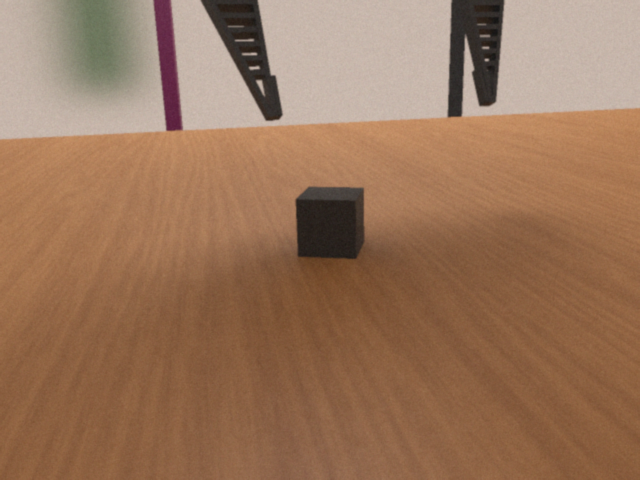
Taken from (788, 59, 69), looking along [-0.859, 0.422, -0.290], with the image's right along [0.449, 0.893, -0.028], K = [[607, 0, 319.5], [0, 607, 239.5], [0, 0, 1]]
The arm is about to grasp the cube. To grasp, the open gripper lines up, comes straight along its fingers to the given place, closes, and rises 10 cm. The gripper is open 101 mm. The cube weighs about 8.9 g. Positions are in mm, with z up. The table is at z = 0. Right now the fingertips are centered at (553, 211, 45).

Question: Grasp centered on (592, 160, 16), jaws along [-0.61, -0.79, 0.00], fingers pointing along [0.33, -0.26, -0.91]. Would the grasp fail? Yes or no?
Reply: No
